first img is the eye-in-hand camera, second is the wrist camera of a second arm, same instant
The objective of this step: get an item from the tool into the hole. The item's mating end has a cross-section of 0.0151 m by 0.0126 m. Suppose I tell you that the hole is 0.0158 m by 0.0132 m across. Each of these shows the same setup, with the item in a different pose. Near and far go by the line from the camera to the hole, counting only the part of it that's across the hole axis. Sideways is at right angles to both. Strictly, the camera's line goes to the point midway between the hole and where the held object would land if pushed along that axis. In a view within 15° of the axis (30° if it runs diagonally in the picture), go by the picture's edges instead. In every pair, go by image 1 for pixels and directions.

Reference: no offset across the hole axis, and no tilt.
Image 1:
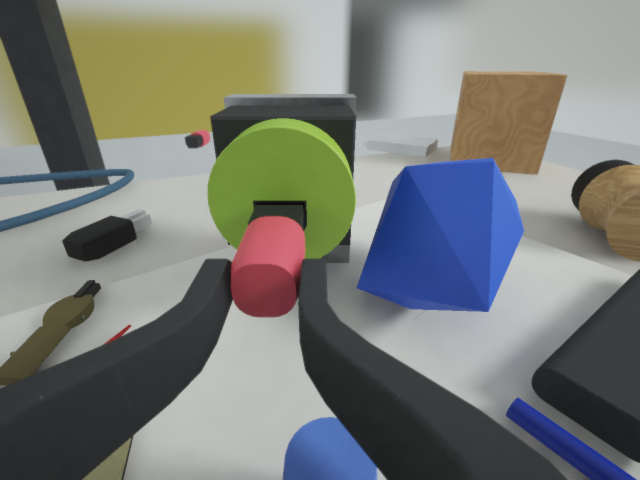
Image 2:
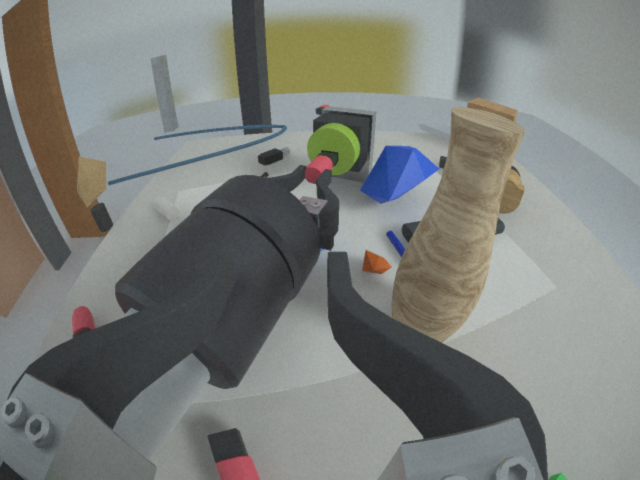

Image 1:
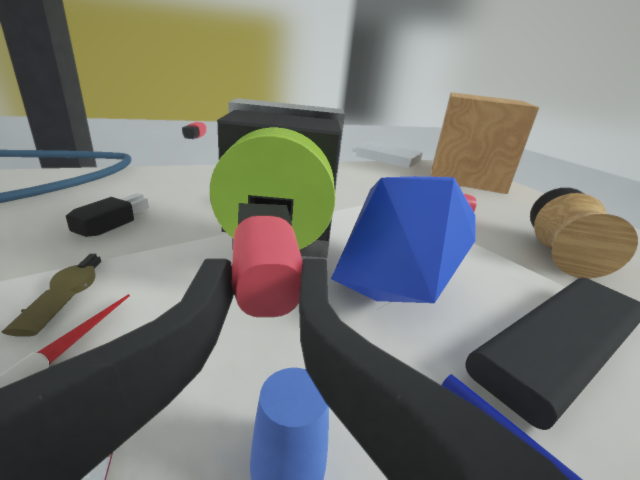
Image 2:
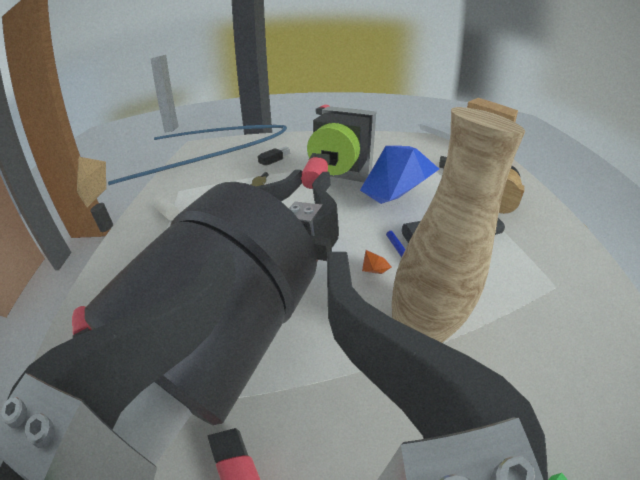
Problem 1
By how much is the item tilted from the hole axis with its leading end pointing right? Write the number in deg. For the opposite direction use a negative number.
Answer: -10.7
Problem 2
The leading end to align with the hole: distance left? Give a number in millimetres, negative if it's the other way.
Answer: -2.0
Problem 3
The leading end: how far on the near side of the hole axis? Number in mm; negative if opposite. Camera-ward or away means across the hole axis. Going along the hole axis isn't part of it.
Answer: 6.3
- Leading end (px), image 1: (261, 221)

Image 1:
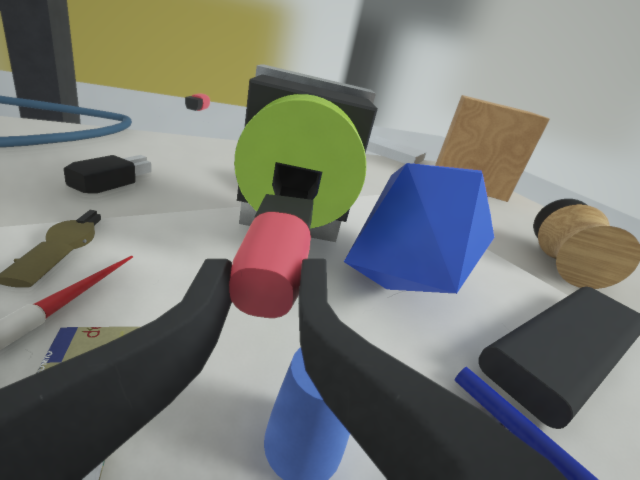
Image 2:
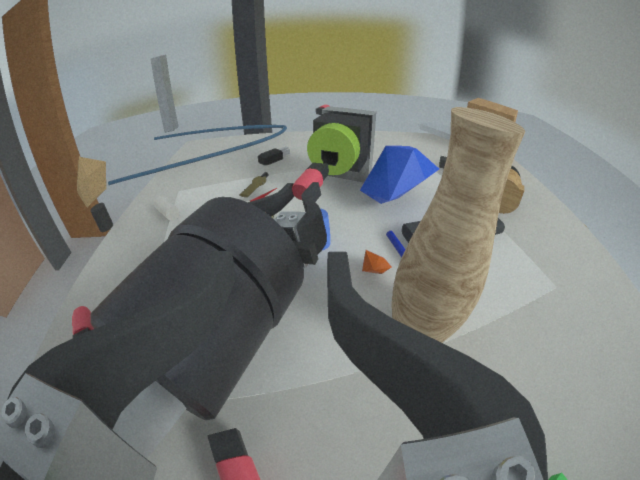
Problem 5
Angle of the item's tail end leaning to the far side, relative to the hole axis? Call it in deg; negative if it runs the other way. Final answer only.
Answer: 6.0
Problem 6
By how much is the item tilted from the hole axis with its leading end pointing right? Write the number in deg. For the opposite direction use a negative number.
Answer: 4.0
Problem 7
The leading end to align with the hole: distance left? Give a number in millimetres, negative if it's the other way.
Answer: -0.4
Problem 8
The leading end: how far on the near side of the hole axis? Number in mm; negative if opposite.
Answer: -2.7
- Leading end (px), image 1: (289, 213)

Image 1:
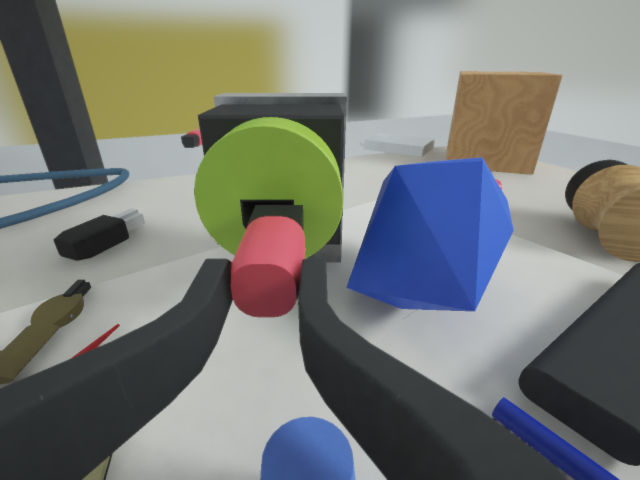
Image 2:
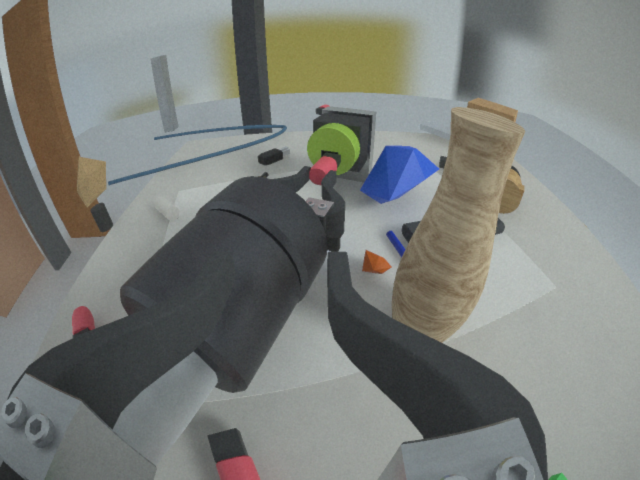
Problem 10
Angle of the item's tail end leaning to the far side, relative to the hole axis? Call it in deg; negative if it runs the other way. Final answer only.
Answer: 0.0
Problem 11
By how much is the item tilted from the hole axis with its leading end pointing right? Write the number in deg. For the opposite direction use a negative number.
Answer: 0.0
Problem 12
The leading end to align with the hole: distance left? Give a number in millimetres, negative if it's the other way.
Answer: 4.0
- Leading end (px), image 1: (280, 222)
